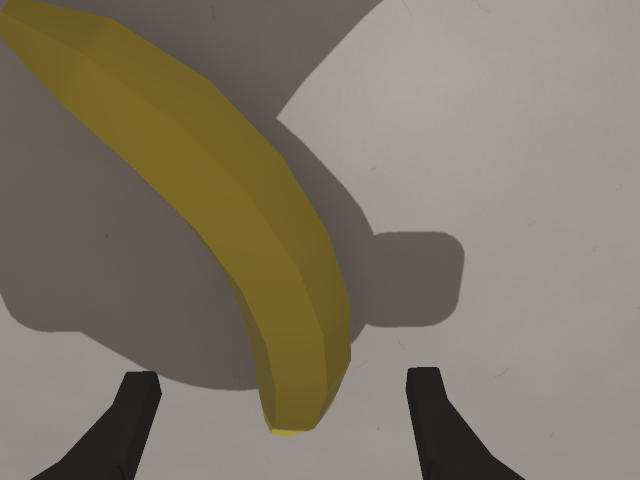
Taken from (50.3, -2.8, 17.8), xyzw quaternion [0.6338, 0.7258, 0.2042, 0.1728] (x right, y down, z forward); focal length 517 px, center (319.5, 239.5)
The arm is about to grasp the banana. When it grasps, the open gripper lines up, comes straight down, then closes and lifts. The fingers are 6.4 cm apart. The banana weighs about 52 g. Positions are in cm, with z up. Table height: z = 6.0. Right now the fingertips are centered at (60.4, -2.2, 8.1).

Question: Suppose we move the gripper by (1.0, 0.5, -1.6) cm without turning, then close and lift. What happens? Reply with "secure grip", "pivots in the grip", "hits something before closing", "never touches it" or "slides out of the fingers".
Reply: secure grip

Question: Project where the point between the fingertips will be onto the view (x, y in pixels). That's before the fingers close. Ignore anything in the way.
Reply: (300, 367)

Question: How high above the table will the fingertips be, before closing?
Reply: 0.5 cm
